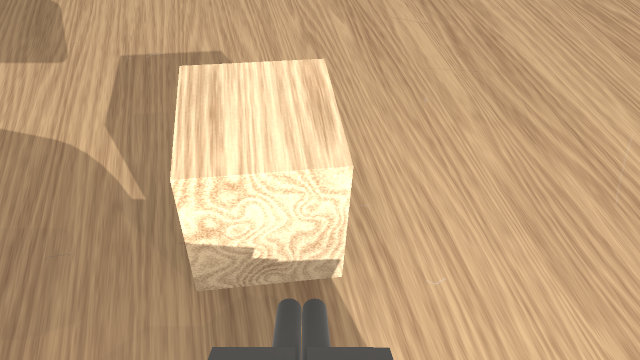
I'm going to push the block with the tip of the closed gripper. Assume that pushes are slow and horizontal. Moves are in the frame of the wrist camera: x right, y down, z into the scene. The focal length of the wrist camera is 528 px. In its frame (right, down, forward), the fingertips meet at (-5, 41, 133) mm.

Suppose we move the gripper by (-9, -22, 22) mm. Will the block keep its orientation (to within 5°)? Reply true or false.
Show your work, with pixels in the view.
The push goes from (301, 341) to (273, 242).
In the view, it goes mostly up.
The center of mass is at (261, 172). Projected to the push's height, it's at (263, 204).
The push's line passes through the center of mass.
Pushing up, through the center of mass, slides it with almost no turn.
Answer: true

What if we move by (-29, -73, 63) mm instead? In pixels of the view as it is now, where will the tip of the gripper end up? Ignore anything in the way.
(229, 92)
